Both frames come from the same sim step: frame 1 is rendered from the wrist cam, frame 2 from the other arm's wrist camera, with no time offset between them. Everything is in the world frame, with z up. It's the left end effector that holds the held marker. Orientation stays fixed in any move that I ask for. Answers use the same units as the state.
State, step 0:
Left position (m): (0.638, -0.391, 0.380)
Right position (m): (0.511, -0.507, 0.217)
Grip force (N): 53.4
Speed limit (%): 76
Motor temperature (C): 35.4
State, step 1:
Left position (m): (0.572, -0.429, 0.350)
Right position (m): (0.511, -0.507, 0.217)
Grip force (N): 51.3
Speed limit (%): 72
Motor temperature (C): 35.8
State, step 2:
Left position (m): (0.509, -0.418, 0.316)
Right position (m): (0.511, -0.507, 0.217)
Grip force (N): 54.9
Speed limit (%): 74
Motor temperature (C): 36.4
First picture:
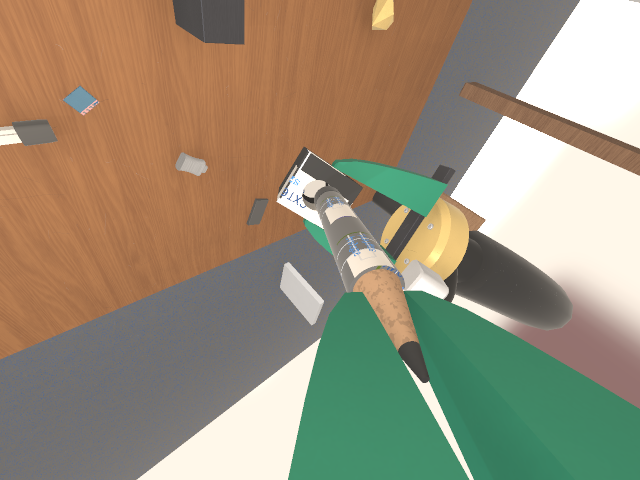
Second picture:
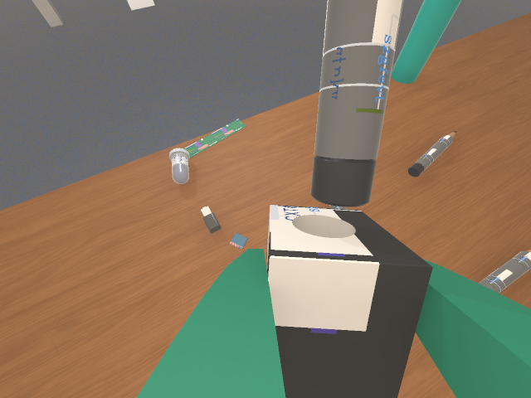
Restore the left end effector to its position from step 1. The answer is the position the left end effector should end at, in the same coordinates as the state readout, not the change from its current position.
(0.572, -0.429, 0.350)
